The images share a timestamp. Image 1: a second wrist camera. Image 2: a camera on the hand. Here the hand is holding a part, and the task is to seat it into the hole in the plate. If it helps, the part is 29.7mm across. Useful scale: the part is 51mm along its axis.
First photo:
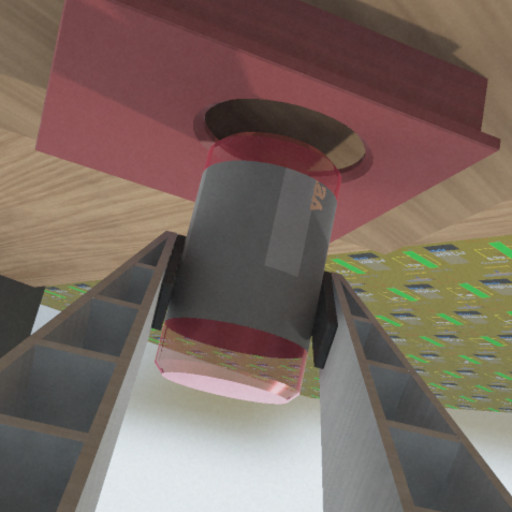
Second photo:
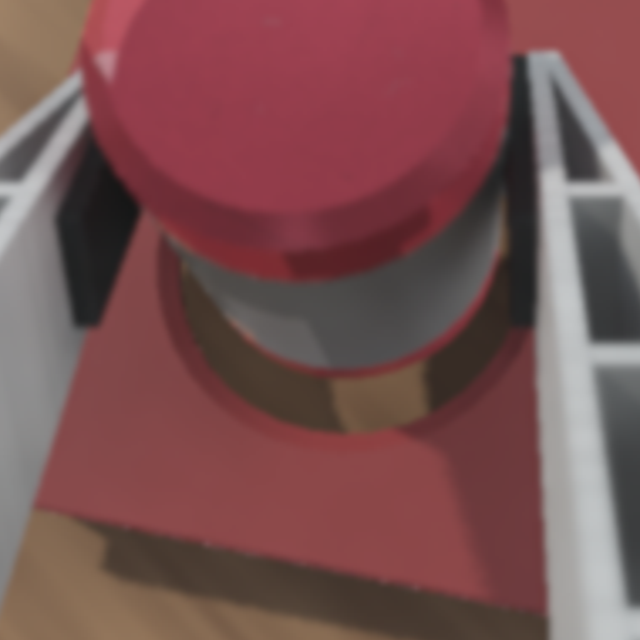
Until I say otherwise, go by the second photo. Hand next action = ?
It's lined up and straight, so guide it straight in.
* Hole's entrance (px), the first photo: (282, 146)
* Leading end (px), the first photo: (276, 160)
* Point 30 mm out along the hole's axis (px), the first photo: (253, 274)
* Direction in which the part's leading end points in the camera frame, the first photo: [0.20, -0.93, 0.32]
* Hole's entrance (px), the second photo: (351, 253)
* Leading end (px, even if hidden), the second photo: (354, 236)
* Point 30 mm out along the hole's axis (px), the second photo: (322, 158)
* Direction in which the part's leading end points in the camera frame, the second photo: [0.00, 0.37, 0.93]
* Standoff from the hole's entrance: 3.2 mm
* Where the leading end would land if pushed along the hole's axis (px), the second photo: (356, 245)
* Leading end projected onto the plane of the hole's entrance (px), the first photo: (279, 147)
